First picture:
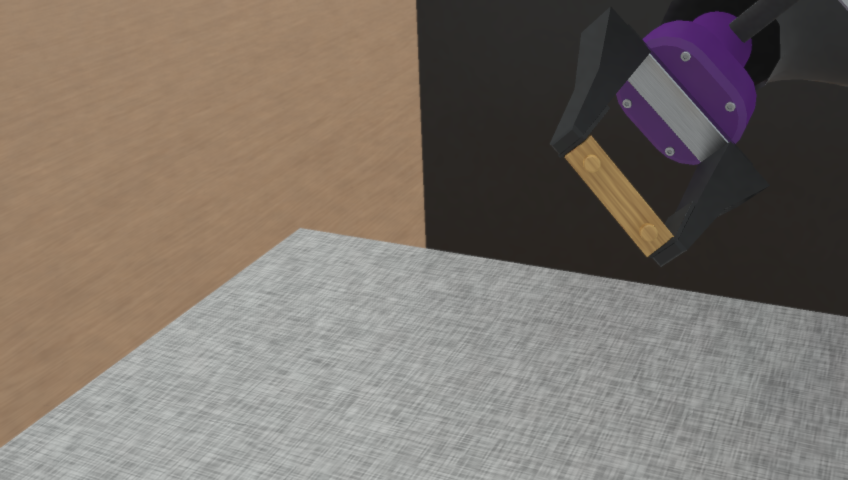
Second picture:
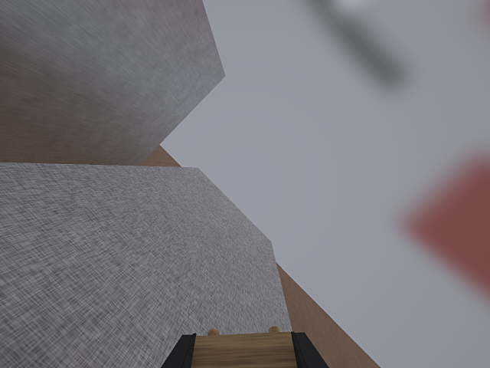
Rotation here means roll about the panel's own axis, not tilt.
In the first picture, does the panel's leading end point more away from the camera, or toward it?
Toward
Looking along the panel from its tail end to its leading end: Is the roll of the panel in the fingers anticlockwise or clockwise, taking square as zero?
Anticlockwise
